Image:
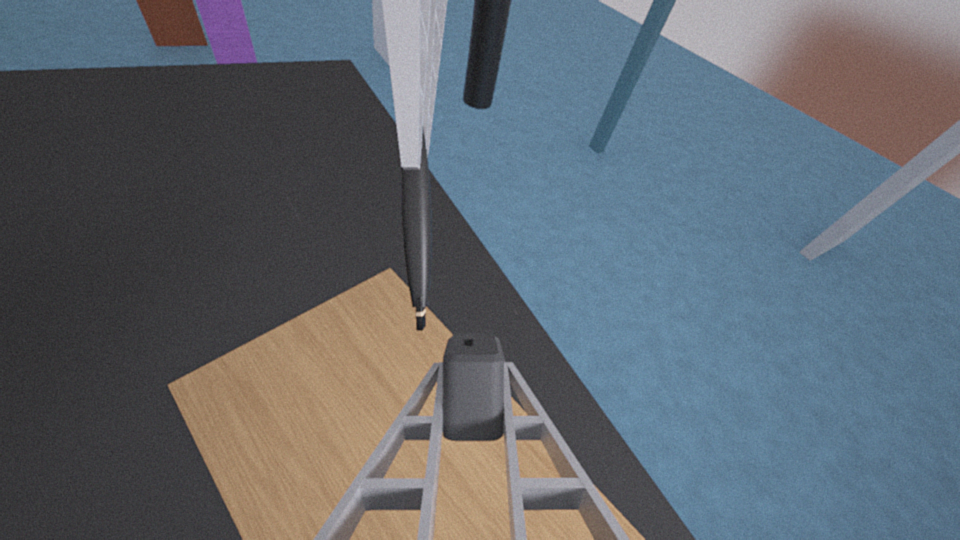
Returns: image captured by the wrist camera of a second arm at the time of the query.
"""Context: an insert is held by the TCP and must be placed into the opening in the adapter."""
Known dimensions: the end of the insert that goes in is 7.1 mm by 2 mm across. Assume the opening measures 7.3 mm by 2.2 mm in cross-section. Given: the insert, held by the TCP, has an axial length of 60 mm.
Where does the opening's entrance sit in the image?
[467, 342]
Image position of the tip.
[421, 328]
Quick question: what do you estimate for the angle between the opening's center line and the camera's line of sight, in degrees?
76
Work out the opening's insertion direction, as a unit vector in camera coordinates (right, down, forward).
[-0.01, 1.00, 0.06]
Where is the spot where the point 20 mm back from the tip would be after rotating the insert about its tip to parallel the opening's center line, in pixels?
[420, 258]
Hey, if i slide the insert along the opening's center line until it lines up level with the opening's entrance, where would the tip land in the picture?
[421, 332]
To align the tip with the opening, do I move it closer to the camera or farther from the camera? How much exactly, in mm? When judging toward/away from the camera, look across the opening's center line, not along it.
12.2 mm closer
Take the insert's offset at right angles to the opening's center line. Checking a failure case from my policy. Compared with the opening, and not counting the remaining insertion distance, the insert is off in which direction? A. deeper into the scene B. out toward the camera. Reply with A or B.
A
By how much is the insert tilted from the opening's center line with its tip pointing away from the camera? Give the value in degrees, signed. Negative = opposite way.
-1
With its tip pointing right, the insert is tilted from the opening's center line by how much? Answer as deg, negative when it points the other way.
2
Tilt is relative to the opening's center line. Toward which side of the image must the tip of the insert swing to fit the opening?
Left
